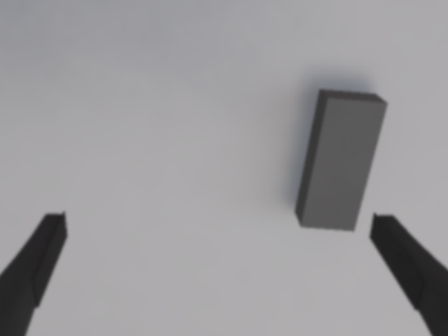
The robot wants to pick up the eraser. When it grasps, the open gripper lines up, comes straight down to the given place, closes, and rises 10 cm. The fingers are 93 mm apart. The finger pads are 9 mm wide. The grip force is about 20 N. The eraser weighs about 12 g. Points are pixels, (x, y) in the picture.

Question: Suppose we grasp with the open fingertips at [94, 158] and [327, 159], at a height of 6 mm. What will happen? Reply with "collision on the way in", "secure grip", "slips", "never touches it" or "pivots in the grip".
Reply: collision on the way in
